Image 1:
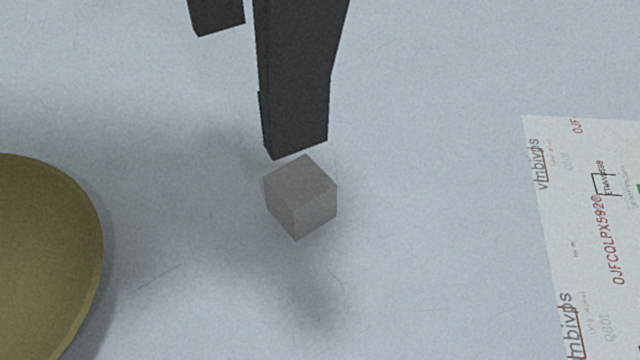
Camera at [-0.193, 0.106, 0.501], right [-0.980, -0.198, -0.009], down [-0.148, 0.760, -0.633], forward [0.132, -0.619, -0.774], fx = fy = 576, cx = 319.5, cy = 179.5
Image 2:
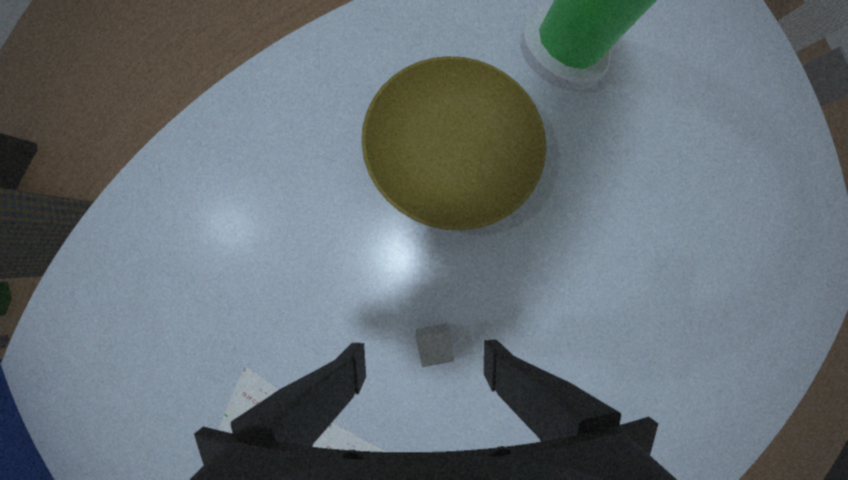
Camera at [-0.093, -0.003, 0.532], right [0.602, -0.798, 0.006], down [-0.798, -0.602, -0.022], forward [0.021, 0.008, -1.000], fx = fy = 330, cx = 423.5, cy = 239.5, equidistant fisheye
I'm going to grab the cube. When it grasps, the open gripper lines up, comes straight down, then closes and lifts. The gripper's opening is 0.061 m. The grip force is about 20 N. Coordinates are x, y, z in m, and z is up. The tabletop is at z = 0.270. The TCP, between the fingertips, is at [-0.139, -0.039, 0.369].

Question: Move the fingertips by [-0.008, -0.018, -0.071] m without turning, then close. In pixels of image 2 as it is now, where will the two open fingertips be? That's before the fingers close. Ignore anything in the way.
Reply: [395, 350] and [478, 348]

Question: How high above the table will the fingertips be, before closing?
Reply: 0.028 m

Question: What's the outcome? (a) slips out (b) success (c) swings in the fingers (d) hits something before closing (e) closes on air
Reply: e
